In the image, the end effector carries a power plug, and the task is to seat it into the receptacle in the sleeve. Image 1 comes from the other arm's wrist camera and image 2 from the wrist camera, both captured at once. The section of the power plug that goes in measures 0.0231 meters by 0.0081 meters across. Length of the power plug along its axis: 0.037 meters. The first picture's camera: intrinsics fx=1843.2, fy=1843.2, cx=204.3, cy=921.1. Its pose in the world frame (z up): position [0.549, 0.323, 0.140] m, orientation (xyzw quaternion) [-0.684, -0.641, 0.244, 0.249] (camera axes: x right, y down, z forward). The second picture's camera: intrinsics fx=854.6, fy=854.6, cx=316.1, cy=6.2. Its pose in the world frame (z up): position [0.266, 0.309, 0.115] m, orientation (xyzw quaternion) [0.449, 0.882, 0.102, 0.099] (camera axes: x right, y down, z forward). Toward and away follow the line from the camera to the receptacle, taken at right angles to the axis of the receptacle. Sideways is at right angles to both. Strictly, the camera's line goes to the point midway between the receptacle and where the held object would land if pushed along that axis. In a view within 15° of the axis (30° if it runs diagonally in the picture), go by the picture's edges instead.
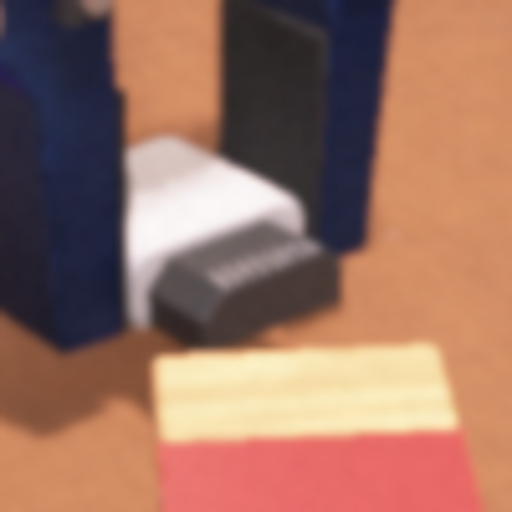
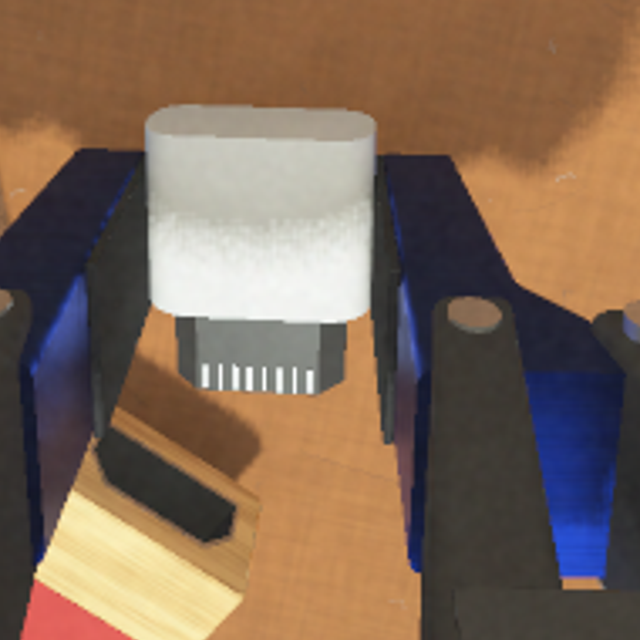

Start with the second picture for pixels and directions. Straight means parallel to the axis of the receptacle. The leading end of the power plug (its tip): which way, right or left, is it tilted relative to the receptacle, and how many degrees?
Right, 34°
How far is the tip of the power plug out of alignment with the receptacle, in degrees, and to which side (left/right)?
34 degrees, right
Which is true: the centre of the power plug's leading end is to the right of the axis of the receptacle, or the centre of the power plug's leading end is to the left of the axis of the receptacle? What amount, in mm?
0.0 mm
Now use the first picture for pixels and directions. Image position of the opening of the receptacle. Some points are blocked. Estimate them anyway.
(294, 416)
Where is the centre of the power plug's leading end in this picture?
(275, 299)
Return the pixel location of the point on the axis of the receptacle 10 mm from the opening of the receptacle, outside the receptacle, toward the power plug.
(286, 368)
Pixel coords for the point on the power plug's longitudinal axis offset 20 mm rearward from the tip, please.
(178, 243)
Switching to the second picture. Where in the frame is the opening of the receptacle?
(164, 488)
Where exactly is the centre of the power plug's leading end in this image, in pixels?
(261, 373)
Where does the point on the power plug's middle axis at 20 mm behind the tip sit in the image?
(261, 241)
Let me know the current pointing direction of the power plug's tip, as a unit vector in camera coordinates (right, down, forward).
[-0.01, 0.97, 0.22]
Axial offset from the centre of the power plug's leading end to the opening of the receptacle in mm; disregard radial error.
25.3 mm
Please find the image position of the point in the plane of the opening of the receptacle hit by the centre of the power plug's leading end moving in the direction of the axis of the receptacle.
(163, 488)
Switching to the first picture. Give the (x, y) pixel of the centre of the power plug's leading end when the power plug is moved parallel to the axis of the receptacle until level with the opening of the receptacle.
(294, 416)
